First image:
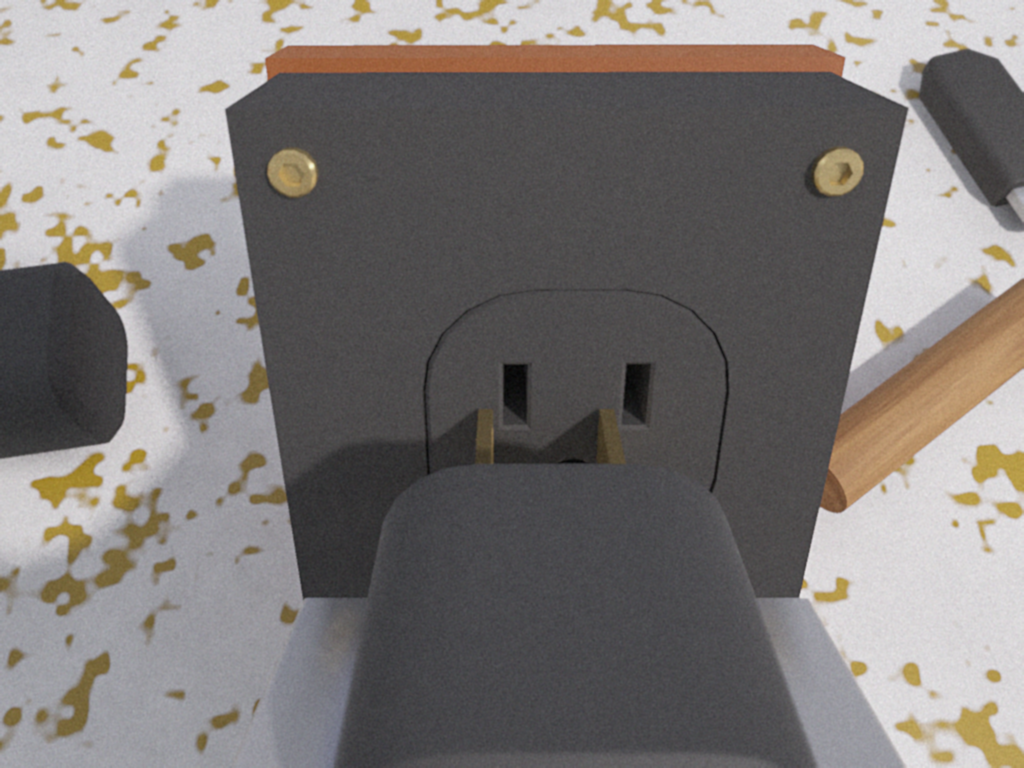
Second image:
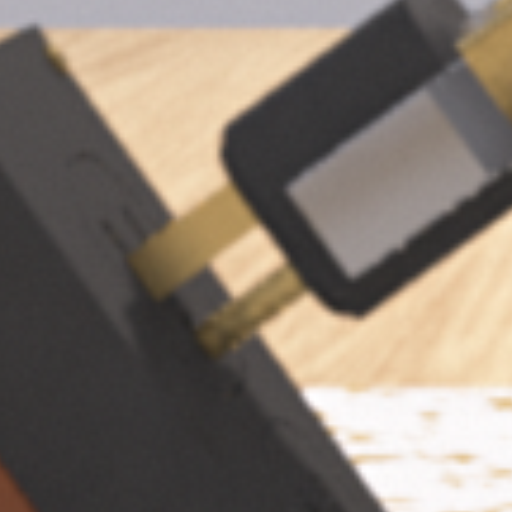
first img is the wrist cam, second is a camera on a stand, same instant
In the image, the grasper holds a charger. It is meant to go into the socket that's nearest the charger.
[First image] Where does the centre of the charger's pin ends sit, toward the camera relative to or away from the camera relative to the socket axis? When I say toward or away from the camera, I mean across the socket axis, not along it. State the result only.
Away
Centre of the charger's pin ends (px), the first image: (544, 472)
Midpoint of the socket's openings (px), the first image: (573, 438)
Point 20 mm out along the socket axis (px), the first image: (590, 563)
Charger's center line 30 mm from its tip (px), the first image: (559, 693)
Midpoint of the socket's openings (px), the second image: (156, 274)
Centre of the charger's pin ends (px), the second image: (174, 306)
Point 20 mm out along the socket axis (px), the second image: (288, 178)
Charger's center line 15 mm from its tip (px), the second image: (273, 234)
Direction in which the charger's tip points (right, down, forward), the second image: [-0.80, 0.58, 0.14]
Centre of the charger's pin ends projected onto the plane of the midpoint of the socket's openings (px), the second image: (173, 307)
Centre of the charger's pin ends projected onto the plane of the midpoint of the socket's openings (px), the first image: (544, 471)
